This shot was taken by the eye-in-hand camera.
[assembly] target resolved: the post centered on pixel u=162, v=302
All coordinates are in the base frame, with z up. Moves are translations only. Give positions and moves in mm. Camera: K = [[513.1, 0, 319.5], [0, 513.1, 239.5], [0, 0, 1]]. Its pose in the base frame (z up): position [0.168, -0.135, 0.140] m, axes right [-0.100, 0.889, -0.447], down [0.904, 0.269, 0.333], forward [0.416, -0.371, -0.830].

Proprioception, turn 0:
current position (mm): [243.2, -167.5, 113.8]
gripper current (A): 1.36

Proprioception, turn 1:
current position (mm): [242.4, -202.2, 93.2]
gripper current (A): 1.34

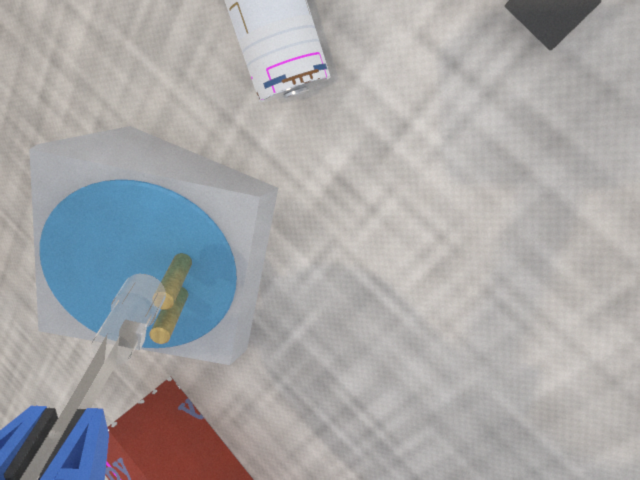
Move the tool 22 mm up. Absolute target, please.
[242.4, -202.2, 115.2]

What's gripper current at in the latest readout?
1.34 A
